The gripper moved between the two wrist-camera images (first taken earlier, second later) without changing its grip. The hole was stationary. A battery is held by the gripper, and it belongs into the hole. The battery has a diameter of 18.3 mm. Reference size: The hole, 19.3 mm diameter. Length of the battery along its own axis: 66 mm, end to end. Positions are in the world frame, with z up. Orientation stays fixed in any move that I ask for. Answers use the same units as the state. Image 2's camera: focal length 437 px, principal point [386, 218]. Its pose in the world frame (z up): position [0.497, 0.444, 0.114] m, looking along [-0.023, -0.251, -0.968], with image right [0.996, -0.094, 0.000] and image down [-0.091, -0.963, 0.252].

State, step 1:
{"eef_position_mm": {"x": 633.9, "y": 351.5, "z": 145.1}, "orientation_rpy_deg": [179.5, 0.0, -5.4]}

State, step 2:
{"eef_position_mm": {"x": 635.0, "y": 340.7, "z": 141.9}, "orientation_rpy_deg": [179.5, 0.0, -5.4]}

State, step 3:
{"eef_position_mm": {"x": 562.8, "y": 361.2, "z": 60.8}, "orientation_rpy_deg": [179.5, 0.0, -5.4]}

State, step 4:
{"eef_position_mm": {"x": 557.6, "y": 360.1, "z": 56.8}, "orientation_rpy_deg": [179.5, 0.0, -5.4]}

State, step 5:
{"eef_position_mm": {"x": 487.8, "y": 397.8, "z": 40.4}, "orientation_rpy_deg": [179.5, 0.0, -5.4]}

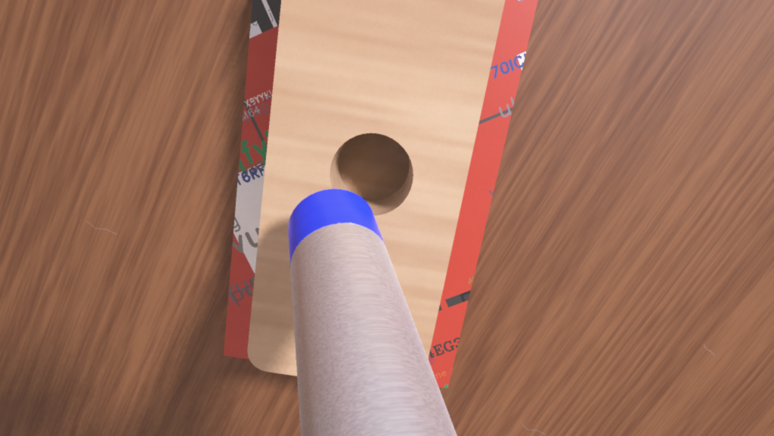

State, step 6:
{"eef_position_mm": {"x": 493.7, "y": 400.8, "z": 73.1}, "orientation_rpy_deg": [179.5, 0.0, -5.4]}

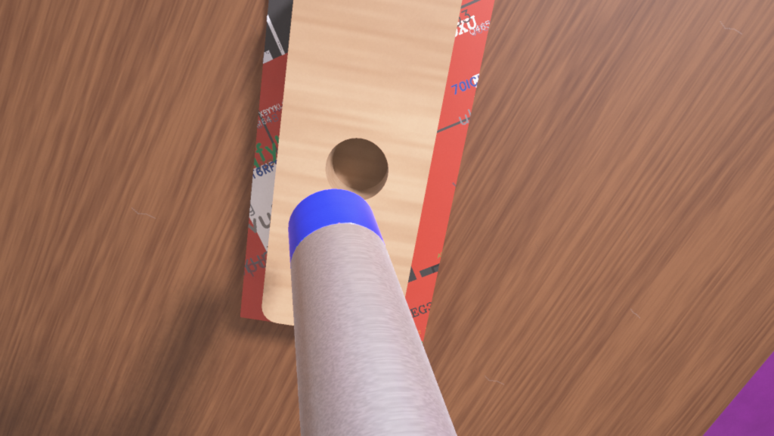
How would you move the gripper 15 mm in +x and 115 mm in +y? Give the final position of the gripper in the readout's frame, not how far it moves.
{"x": 508.7, "y": 515.8, "z": 73.1}
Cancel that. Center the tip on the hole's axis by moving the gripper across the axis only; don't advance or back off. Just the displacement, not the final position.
{"x": 3.1, "y": 5.4, "z": 0.0}
